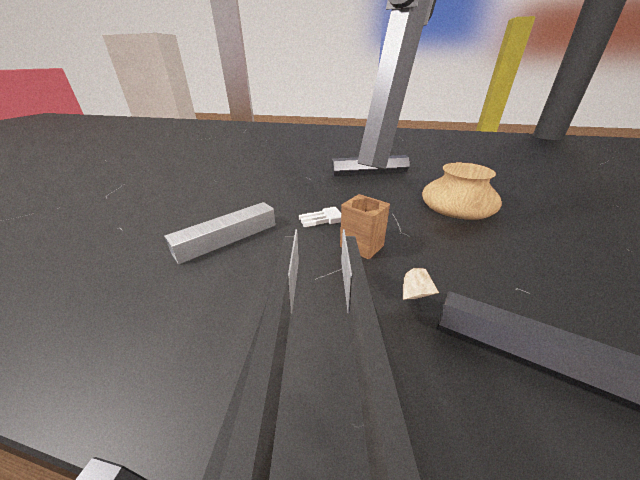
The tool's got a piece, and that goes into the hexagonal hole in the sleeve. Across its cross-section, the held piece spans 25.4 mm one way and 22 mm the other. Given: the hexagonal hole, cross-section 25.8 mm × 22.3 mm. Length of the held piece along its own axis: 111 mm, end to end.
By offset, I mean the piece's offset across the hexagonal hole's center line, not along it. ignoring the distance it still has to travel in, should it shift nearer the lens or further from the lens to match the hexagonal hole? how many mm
nearer the lens, 5.5 mm
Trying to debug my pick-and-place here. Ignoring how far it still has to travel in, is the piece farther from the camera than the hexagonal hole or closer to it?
Farther
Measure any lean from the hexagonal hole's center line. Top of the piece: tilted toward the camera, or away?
Away
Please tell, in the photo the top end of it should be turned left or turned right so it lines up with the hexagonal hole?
left
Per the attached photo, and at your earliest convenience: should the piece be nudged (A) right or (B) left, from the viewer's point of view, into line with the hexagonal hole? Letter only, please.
B
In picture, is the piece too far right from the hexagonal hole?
Yes
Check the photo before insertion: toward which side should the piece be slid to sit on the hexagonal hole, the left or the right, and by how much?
The left, 1.6 mm
